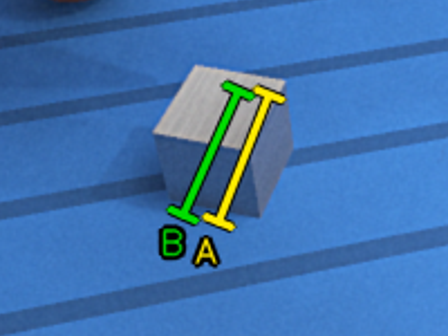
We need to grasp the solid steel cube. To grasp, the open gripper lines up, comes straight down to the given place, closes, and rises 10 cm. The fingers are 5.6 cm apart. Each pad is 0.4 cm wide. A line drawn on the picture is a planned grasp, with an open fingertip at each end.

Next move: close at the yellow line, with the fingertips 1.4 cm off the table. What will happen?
It's held firmly, and lifts cleanly.
